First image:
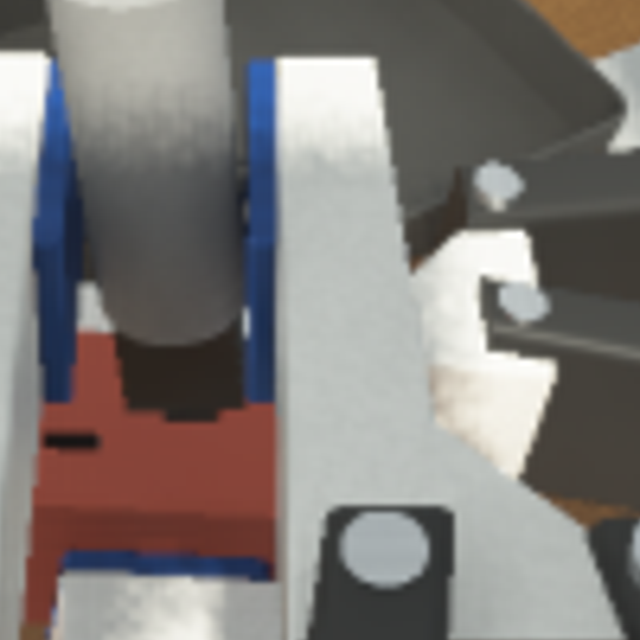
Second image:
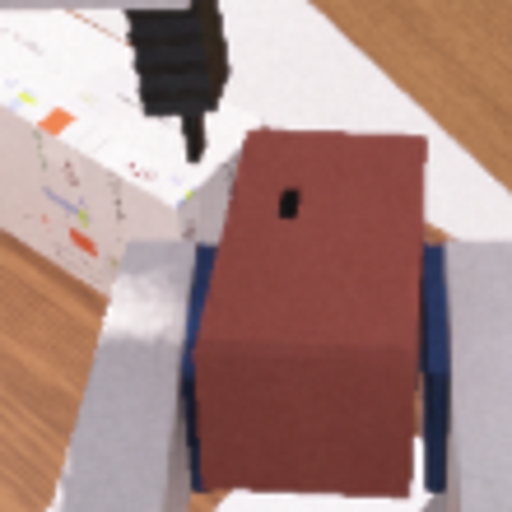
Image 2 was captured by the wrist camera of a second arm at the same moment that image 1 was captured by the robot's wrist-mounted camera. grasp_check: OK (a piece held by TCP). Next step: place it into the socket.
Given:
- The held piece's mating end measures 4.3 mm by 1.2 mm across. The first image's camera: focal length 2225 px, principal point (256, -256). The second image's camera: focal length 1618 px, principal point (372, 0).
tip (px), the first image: (192, 415)
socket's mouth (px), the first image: (70, 441)
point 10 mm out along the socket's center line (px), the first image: (74, 356)
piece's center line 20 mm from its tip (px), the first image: (170, 254)
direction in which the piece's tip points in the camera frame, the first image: [0.06, 0.76, 0.65]
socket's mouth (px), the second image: (289, 203)
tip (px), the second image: (197, 153)
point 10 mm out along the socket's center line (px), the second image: (287, 111)
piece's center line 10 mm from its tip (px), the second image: (179, 42)
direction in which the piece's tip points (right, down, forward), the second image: [0.11, 0.93, 0.35]
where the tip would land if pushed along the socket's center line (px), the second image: (204, 264)
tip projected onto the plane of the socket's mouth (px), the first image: (183, 513)
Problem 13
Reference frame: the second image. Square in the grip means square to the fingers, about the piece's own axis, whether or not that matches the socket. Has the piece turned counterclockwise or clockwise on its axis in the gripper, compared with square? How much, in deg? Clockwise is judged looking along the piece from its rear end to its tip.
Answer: Unclear from this view: probably between 6 deg clockwise and 22 deg counterclockwise. I'd look again from closer, or from another side.
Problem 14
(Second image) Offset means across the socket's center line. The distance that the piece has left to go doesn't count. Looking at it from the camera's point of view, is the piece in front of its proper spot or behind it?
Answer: front
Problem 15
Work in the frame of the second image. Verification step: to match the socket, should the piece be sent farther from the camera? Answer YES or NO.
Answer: YES
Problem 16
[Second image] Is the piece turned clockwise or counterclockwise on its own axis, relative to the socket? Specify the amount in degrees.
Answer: Hard to tell from this view: probably between 20 deg clockwise and 8 deg counterclockwise. I'd look again from closer, or from another side.
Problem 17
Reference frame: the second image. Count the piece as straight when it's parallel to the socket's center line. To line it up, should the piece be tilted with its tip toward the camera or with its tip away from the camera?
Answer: Tilt it 9° with its tip away from the camera.
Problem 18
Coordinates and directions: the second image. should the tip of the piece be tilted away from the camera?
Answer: yes
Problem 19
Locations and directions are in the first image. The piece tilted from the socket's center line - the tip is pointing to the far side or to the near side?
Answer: far side
